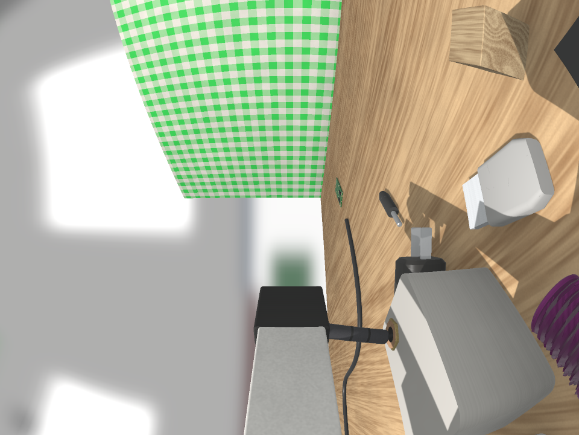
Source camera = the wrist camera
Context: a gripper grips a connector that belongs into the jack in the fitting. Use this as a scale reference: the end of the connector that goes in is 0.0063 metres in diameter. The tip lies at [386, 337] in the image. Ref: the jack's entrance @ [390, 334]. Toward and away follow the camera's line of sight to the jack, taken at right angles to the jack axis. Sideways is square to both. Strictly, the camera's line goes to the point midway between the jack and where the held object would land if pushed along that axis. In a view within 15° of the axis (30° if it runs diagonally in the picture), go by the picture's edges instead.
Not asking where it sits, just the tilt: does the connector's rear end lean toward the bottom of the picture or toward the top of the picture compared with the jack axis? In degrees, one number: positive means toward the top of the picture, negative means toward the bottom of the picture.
9
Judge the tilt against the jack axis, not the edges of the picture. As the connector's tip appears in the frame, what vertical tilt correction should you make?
Tip tilted up
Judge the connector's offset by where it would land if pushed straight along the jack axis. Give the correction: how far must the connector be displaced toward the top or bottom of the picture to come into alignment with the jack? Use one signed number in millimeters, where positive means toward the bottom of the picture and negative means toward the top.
-1.0 mm
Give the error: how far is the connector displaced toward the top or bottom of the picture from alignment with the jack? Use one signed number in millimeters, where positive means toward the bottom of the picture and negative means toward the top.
+1.0 mm
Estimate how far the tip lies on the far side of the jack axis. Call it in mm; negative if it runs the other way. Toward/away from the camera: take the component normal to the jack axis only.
-1.0
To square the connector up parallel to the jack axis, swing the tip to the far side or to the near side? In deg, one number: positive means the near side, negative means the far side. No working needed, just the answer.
7
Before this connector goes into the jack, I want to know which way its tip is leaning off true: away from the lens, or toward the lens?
Away from the lens
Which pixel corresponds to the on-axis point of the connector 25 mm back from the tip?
[331, 331]
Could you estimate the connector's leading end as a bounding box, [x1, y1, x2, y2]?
[384, 332, 389, 342]
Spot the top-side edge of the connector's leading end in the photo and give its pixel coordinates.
[387, 332]
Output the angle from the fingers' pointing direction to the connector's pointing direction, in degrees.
92°
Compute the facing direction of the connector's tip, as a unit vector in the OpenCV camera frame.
[0.98, 0.19, 0.02]
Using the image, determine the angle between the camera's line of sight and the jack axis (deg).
70°
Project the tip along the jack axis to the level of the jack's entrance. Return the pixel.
[391, 336]
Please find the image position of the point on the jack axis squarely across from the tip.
[386, 334]
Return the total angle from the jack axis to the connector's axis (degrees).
11°
